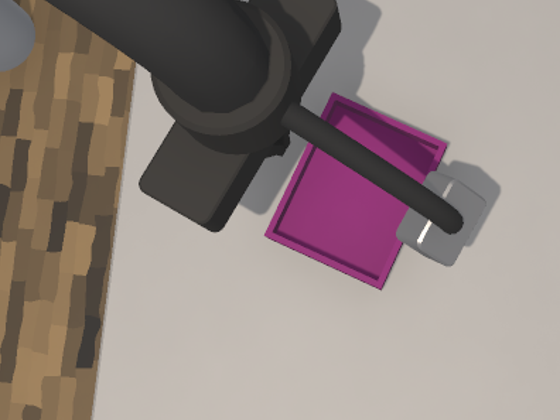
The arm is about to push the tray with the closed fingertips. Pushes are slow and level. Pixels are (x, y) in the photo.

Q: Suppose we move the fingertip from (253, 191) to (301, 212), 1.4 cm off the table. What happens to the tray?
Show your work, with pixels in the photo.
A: In the photo, it goes mostly right.
The center of mass is at (357, 191).
The push's line passes below the center of mass.
Pushing right, below the center of mass, turns it counterclockwise.
Answer: It slides, and turns counterclockwise by about 15° (seen from above).
